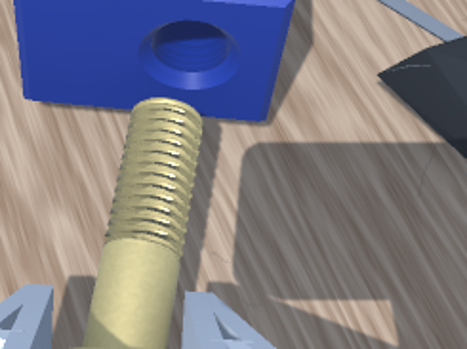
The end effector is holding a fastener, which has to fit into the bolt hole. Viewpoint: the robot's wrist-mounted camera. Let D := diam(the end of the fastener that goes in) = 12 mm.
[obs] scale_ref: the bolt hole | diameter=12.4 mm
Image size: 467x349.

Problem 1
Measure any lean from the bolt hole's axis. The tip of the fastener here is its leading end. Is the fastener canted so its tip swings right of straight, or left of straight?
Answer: Right
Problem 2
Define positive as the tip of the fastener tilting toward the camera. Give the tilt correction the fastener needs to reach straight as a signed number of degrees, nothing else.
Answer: -4.8
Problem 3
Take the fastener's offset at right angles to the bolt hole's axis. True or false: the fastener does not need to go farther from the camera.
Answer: True
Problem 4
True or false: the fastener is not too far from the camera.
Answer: False
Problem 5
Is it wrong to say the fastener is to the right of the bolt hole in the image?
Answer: Yes
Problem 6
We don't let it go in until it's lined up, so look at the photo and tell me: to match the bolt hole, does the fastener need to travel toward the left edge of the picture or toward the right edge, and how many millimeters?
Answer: Toward the right edge, 2.7 mm
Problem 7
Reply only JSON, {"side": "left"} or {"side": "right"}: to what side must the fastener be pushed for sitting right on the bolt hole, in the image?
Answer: {"side": "right"}
